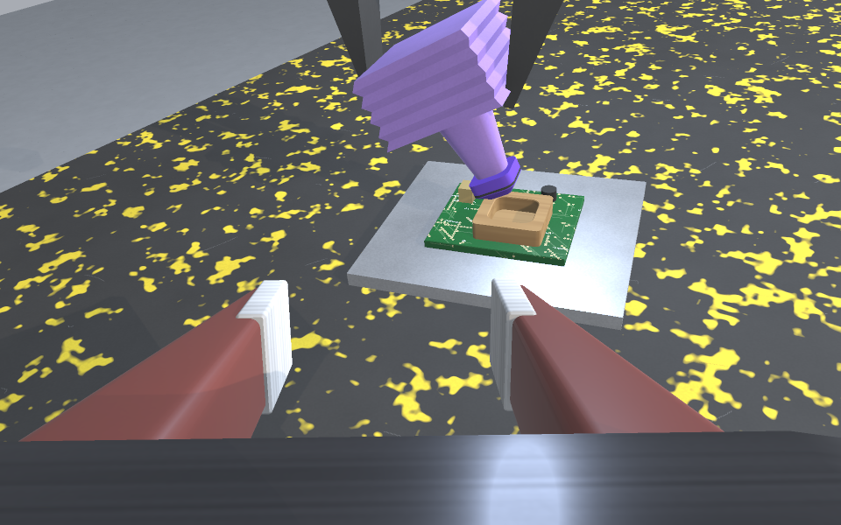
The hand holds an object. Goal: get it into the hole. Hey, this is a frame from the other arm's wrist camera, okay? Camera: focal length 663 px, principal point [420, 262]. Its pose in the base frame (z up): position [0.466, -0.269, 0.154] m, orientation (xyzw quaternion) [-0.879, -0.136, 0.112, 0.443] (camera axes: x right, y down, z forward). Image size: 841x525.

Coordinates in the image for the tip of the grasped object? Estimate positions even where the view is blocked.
[502, 191]
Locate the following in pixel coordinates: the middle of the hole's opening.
[513, 209]
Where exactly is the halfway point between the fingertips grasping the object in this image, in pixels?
[440, 83]
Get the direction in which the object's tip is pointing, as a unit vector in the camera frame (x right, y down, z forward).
[0.48, 0.79, 0.39]
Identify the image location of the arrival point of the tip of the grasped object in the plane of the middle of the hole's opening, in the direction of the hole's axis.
[502, 207]
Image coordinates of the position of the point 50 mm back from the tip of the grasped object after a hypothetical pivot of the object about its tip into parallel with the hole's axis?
[501, 64]
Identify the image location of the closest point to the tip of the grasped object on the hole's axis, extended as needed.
[513, 192]
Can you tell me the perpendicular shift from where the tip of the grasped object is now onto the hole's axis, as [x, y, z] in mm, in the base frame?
[4.5, -0.4, 0.0]
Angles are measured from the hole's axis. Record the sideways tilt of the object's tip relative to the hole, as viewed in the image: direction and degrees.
Right, 25°
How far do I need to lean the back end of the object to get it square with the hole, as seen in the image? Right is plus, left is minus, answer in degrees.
25°
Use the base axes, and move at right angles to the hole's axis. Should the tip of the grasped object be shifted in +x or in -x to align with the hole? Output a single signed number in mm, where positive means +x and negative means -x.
4.5
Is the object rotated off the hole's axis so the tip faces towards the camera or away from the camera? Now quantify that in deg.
Towards, 6 degrees
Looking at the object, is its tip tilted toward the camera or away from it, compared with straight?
toward
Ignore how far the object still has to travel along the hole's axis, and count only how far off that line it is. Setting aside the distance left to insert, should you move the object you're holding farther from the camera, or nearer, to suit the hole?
Nearer
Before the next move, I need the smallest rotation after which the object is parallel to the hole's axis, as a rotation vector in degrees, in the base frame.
[0, 26, 0]
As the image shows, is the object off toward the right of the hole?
No
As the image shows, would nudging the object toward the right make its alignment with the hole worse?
No
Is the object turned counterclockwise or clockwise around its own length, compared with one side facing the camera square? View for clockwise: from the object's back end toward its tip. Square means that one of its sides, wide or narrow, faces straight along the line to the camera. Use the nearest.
Clockwise
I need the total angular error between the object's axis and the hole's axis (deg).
26 degrees
